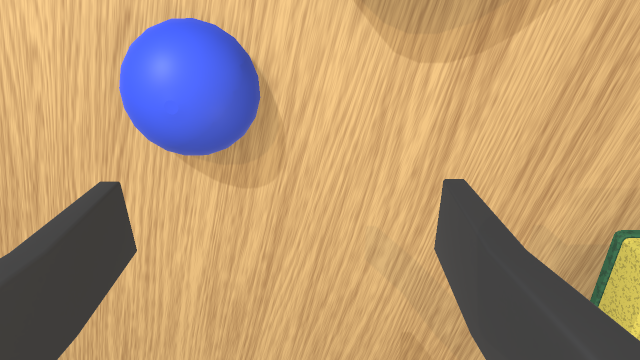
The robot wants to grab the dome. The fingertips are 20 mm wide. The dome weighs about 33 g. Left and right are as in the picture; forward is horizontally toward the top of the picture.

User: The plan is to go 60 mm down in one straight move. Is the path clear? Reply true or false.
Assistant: true
